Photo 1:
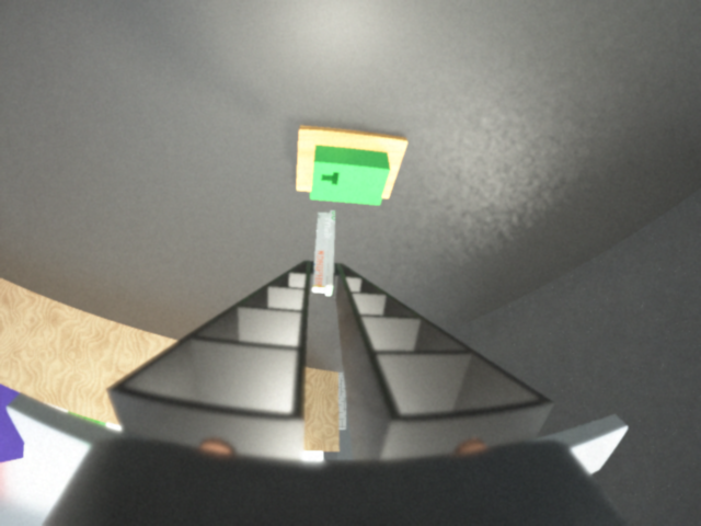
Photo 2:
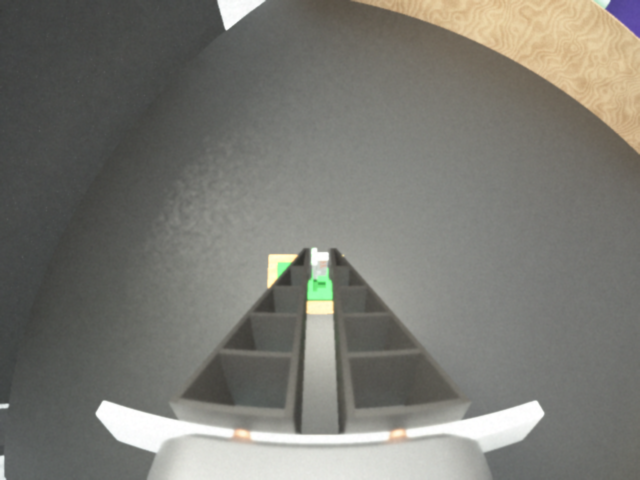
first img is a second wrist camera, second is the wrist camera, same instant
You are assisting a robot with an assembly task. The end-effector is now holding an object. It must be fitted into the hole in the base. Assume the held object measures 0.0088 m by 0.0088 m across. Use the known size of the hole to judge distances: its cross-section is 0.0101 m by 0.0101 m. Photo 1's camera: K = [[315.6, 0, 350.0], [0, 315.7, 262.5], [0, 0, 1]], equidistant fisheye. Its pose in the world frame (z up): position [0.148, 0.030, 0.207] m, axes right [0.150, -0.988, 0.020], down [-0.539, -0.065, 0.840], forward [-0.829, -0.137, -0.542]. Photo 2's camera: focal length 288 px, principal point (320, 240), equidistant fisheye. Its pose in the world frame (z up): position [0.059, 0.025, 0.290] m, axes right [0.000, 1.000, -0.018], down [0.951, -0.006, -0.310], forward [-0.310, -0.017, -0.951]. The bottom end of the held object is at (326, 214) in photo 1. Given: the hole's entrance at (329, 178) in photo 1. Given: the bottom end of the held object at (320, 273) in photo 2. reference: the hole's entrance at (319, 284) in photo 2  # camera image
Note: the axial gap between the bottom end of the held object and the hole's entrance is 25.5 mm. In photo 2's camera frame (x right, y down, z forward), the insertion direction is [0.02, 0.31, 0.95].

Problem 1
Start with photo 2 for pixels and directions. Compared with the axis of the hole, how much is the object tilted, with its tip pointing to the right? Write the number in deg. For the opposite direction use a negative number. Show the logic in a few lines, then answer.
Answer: Tip at (320, 273)
30 mm back along its center line: (320, 263)
If it were straight, that would be at (319, 263)
The difference has a component of 0.9 px to the right
At about 1.69 px/mm, that's 0.9 / 1.69 = 0.5 mm
Its back end leans asin(0.5 / 30) = 1° that way, so its tip points to the left
Answer: -1
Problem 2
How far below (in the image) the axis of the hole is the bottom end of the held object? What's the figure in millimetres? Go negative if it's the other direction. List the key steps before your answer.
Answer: Tip at (320, 273), hole at (319, 284)
Gap along the axis ≈ 25.5 mm
Pushed straight in, it lands at (320, 279)
Its miss has a component of 5.1 px toward the top of the picture
Scale that way ≈ 1.27 px/mm
Offset = 5.1 / 1.27 = 4.0 mm
Answer: -4.0
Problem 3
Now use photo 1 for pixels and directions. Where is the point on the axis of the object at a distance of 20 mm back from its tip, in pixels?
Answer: (324, 244)
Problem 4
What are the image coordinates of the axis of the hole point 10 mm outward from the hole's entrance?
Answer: (329, 189)
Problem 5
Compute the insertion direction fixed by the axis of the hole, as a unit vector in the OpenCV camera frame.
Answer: [-0.02, -0.84, 0.54]
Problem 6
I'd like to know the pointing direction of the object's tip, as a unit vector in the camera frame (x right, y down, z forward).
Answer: [0.00, -0.84, 0.55]
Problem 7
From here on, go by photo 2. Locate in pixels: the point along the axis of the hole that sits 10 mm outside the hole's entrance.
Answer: (319, 282)
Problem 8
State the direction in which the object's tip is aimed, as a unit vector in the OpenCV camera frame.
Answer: [0.00, 0.31, 0.95]
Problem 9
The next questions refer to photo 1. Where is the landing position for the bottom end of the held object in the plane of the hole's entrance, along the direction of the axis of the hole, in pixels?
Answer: (327, 183)
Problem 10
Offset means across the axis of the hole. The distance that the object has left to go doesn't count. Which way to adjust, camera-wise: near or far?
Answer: Near.
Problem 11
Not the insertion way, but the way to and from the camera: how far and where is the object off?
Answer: 3.9 mm too far from the camera
